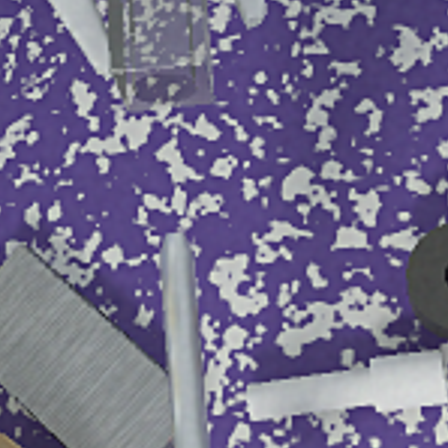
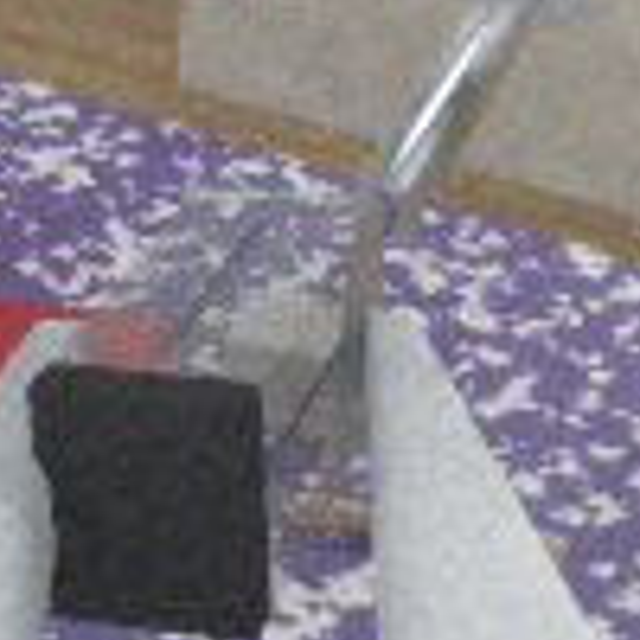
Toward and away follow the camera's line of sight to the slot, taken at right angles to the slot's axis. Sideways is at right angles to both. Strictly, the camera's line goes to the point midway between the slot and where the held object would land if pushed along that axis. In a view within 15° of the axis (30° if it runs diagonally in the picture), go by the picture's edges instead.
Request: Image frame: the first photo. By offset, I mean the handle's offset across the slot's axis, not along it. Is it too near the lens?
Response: No
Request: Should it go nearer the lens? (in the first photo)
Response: Yes
